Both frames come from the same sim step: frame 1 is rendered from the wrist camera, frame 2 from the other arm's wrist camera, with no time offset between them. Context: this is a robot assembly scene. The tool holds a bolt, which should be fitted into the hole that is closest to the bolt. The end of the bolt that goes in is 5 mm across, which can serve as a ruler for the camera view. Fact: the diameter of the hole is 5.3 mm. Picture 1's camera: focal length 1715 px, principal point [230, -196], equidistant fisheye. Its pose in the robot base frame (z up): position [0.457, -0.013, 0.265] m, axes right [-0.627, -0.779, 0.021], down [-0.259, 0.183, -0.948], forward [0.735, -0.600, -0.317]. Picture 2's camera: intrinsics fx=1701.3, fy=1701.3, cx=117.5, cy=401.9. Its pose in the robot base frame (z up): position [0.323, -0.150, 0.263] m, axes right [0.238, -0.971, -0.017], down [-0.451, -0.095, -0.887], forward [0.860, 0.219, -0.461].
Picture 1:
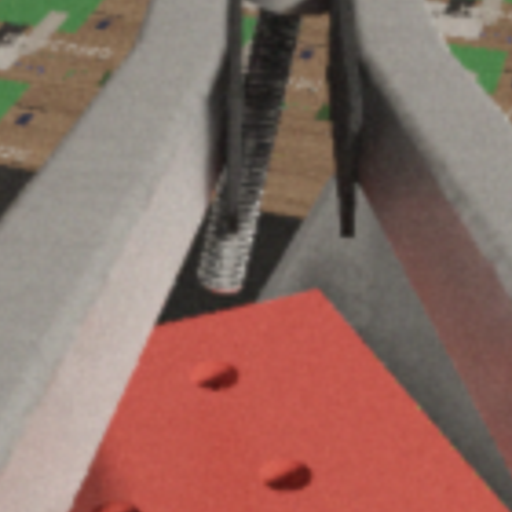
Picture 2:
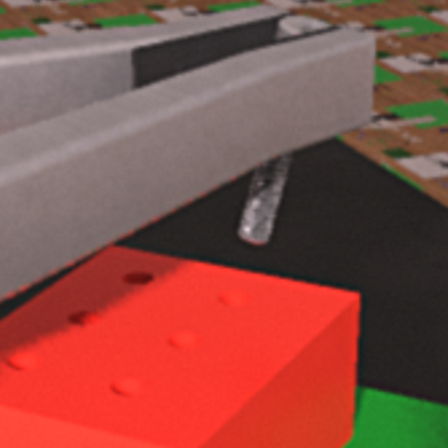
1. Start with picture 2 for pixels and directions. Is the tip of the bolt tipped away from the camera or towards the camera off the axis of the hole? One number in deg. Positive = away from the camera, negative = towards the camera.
2.8

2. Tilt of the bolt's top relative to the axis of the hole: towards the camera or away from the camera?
towards

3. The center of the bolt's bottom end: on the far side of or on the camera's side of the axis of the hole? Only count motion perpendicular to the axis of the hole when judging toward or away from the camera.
far side

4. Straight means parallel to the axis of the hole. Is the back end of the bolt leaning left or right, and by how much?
Right, 12.9°

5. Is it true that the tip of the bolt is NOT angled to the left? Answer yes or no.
no

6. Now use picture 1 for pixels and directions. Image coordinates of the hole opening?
[215, 375]

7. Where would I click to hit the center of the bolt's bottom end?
[218, 282]

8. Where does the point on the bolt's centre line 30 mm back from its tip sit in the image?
[279, 19]

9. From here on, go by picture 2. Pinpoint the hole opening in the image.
[234, 298]

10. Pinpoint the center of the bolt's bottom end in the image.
[253, 236]

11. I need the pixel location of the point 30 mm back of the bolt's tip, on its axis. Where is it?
[301, 60]

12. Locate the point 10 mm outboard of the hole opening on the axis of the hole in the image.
[235, 240]

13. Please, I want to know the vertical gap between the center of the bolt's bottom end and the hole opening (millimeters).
10 mm

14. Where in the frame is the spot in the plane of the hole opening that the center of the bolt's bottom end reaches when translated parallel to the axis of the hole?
[252, 292]

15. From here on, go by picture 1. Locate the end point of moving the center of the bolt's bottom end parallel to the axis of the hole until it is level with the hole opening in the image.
[217, 355]
